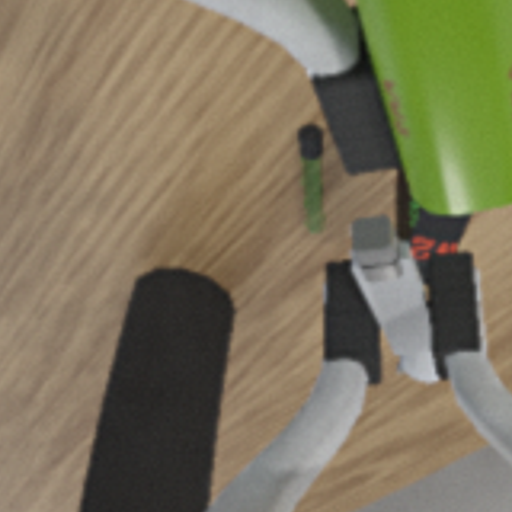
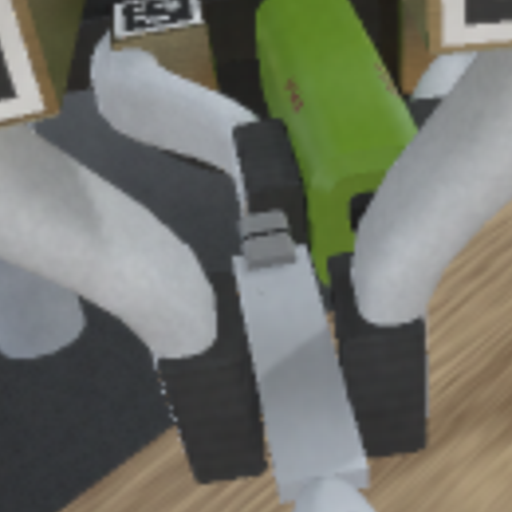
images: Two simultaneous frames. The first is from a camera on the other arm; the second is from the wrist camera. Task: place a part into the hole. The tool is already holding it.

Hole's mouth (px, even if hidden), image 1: (470, 167)
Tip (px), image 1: (370, 233)
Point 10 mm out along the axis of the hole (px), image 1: (477, 208)
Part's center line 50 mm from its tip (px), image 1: (427, 366)
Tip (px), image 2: (263, 231)
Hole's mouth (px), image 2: (375, 211)
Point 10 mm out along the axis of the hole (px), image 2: (393, 258)
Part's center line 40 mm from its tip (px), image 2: (324, 489)
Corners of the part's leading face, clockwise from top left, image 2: (236, 216), (284, 208), (288, 245), (242, 254)
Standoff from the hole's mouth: 5.9 mm
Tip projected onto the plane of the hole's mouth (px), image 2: (256, 204)
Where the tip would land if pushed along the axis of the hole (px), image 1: (361, 210)
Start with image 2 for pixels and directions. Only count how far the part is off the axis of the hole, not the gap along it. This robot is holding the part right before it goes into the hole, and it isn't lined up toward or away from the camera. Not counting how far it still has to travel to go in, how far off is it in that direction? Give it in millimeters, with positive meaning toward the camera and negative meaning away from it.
+7.0 mm
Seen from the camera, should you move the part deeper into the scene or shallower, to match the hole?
Deeper
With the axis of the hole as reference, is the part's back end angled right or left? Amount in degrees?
0°
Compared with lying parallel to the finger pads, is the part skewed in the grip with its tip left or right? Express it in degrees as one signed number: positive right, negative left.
-4
